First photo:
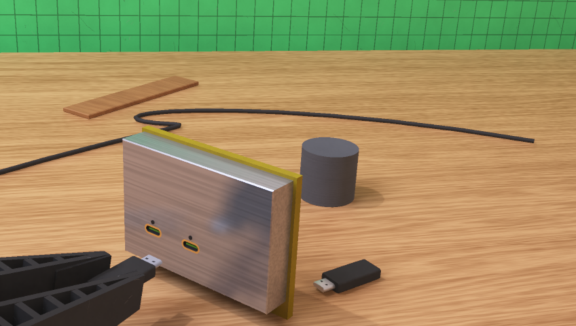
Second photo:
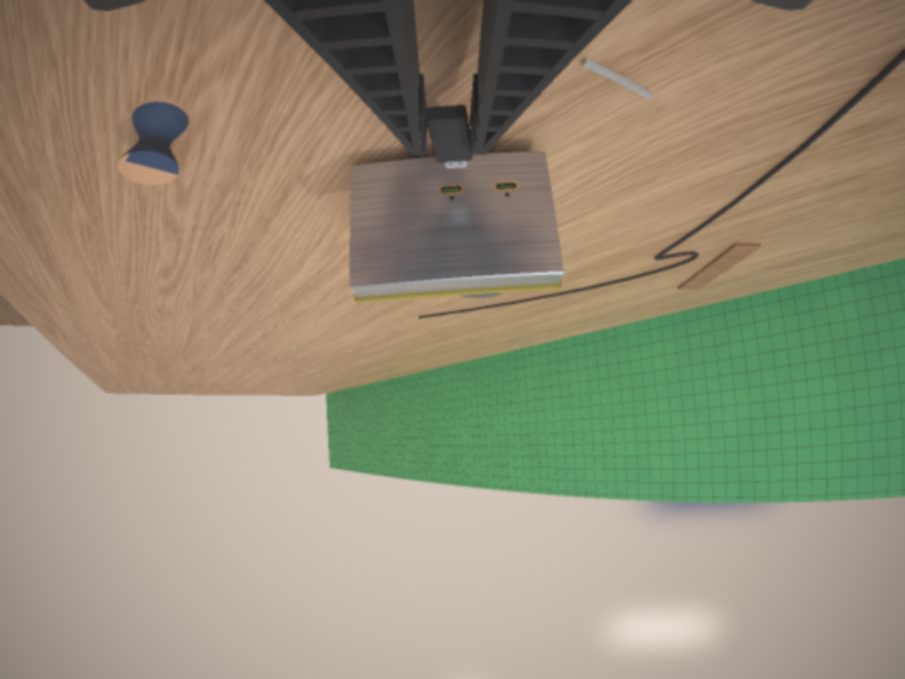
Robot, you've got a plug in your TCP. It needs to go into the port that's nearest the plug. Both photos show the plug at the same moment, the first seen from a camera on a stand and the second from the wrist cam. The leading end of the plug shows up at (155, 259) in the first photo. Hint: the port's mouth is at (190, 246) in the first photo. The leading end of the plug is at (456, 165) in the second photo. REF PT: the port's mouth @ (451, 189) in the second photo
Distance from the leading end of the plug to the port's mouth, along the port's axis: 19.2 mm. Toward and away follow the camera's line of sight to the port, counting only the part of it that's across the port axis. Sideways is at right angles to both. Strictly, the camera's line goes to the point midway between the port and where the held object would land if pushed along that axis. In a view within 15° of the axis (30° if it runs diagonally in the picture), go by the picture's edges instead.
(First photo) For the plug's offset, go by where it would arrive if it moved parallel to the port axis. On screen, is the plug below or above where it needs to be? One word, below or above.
above
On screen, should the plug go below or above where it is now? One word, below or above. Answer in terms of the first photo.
below
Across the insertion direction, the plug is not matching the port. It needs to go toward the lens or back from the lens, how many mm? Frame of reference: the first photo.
Toward the lens, 2.0 mm.
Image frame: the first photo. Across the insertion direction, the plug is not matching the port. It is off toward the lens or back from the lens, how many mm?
Back from the lens, 2.0 mm.
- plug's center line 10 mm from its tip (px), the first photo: (139, 268)
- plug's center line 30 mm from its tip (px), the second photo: (447, 119)
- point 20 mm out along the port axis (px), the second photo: (448, 164)
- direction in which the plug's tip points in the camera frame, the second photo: [0.11, 0.12, 0.99]
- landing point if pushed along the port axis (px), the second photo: (457, 189)
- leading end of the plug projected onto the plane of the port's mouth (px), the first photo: (185, 243)
